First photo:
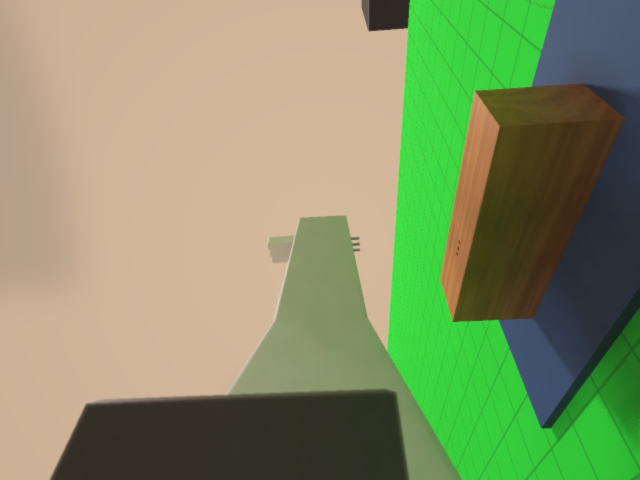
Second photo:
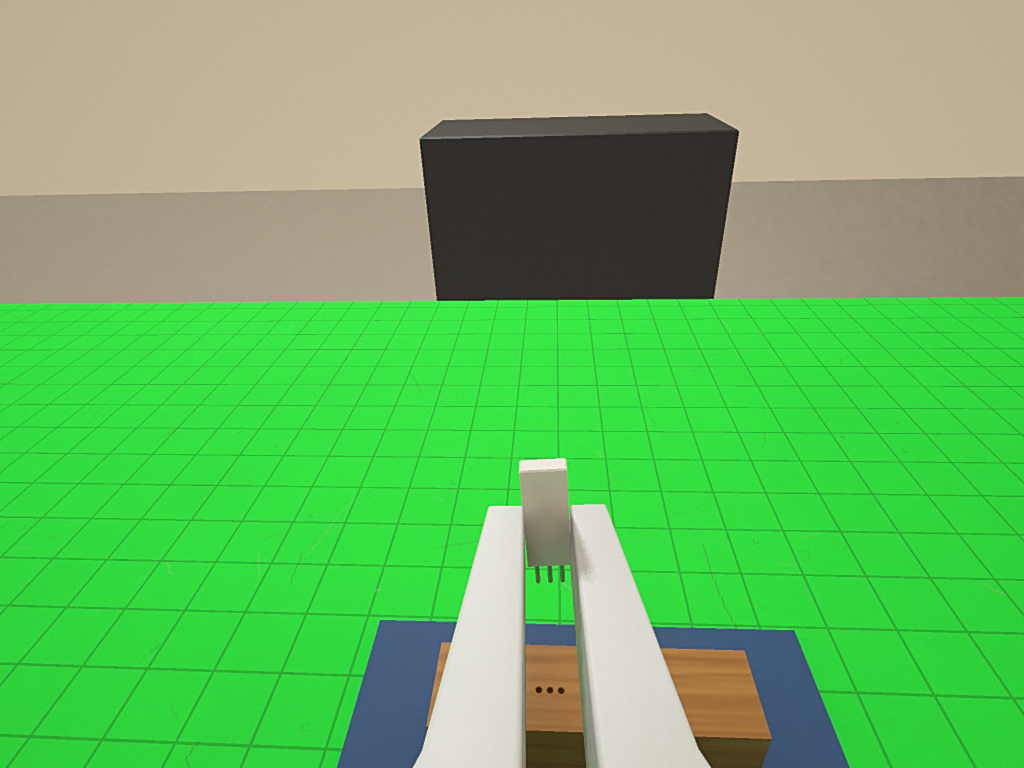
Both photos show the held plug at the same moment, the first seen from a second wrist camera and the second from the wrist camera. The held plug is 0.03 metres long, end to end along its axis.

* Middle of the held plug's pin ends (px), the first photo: (359, 243)
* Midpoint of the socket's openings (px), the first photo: (458, 248)
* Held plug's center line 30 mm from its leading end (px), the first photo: (271, 250)
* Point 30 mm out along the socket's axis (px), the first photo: (364, 253)
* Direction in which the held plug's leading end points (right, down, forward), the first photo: [0.99, -0.07, -0.09]
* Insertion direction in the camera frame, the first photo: [1.00, -0.05, -0.05]
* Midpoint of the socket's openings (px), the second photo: (550, 690)
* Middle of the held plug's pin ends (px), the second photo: (550, 581)
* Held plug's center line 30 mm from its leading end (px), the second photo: (542, 465)
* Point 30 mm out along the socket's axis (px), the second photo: (549, 602)
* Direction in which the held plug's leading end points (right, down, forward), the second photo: [0.07, 0.87, 0.49]
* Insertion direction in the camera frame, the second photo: [0.03, 0.86, 0.51]
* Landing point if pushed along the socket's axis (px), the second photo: (550, 672)
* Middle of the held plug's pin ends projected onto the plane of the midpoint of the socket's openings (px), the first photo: (454, 239)
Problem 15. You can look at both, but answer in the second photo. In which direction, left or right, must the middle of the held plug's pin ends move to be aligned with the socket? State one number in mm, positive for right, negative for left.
0
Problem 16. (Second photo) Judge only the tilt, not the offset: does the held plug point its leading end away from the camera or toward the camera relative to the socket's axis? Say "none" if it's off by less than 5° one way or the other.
none
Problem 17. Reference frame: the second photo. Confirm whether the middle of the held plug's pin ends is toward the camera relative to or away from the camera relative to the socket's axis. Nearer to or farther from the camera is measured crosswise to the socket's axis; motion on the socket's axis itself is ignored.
Away
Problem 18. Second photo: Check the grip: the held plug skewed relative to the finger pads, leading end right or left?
Right
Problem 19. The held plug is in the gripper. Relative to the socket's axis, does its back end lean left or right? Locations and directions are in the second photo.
Left
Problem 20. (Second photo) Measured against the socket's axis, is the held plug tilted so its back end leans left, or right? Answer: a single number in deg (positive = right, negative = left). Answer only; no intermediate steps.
-3
